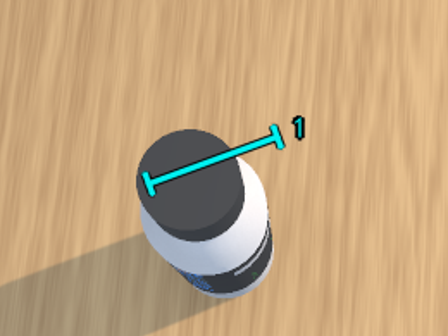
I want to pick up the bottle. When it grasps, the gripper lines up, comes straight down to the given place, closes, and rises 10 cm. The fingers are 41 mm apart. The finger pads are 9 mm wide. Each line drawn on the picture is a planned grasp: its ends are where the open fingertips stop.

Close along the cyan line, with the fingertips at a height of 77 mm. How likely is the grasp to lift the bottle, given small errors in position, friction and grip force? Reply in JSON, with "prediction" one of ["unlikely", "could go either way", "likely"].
{"prediction": "unlikely"}
